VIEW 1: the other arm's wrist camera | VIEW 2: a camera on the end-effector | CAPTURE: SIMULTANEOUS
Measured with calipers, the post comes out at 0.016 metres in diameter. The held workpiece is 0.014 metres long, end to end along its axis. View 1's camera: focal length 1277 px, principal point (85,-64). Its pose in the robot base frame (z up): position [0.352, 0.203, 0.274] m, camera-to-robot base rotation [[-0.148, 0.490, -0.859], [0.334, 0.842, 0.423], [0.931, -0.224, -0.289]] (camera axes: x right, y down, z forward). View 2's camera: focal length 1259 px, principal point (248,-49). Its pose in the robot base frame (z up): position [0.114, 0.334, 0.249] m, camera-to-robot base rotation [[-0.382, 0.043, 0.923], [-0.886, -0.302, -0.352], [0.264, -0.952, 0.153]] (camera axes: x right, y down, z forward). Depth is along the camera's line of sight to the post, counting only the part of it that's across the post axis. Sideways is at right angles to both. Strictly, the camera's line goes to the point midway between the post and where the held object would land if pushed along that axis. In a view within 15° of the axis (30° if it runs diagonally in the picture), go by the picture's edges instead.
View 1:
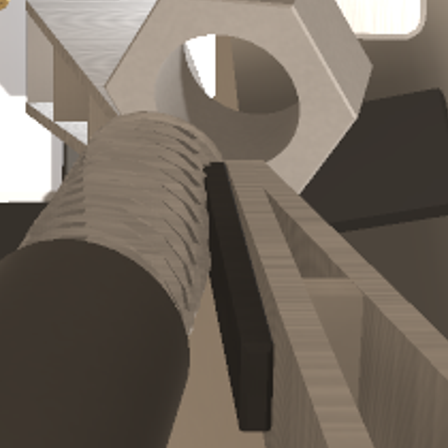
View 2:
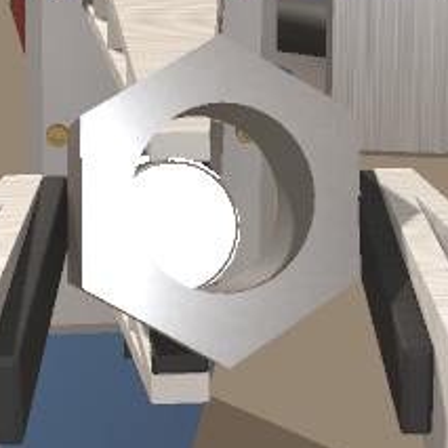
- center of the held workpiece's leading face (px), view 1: (225,102)
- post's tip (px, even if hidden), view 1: (155,182)
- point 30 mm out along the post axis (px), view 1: (202,85)
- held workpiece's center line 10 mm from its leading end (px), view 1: (244,65)
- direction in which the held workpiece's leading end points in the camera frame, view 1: [-0.32, 0.34, -0.88]
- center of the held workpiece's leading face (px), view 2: (195,201)
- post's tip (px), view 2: (172,227)
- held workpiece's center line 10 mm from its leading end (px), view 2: (216,197)
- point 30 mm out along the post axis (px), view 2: (185,254)
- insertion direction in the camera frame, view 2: [-0.10, 0.13, 0.99]
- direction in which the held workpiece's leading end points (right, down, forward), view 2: [-0.23, 0.22, 0.95]
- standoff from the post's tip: 0.020 m
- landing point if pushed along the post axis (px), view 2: (185,190)
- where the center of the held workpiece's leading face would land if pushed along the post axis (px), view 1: (197,172)
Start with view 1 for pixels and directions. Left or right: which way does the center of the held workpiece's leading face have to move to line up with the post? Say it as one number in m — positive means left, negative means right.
0.003
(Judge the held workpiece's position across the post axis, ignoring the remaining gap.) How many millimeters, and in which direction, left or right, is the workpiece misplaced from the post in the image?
3 mm, right
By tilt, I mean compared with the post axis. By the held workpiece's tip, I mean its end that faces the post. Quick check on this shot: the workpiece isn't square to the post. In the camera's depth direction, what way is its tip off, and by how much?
Away from the camera, 9°
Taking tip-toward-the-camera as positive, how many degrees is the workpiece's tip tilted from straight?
-9 degrees
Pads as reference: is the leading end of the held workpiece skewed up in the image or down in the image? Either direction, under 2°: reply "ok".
down
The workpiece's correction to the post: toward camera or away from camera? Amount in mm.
Away from camera, 3 mm.
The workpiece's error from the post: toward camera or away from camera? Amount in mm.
Toward camera, 3 mm.
